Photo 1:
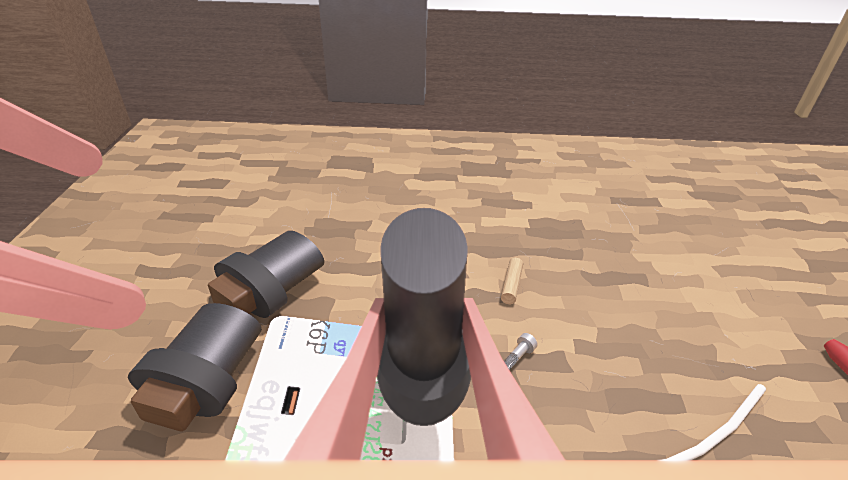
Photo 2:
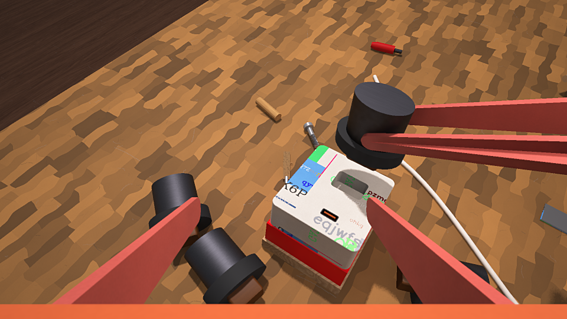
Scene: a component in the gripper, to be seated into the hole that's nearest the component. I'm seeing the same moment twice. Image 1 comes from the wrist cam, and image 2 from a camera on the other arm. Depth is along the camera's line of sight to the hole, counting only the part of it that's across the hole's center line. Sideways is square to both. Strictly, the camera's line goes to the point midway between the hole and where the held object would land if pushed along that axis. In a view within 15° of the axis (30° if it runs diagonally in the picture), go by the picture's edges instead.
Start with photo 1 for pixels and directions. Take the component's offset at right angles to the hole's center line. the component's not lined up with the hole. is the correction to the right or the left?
to the left
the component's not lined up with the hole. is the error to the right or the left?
to the right
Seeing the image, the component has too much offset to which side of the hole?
The right
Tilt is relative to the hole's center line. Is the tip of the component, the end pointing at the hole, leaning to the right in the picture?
Yes
